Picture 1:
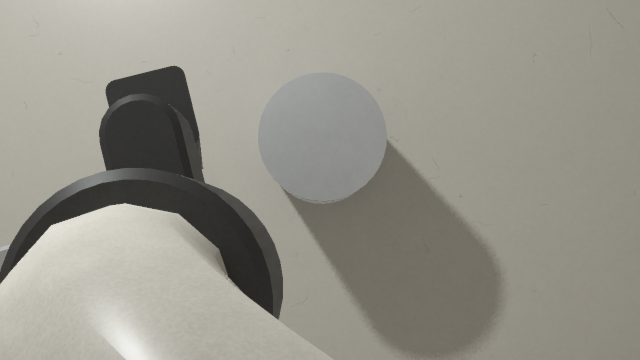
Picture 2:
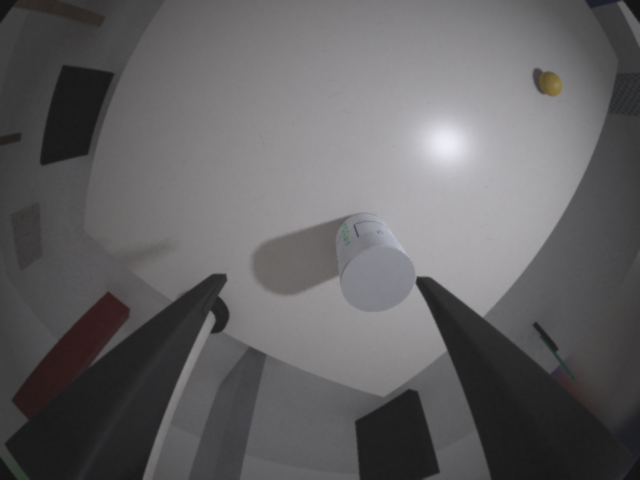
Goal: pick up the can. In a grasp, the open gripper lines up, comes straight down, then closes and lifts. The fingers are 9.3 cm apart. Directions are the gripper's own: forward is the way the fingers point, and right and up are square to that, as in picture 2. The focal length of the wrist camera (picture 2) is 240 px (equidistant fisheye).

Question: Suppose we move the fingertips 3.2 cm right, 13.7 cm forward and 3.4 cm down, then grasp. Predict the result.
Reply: A finger hits the can on the way in.
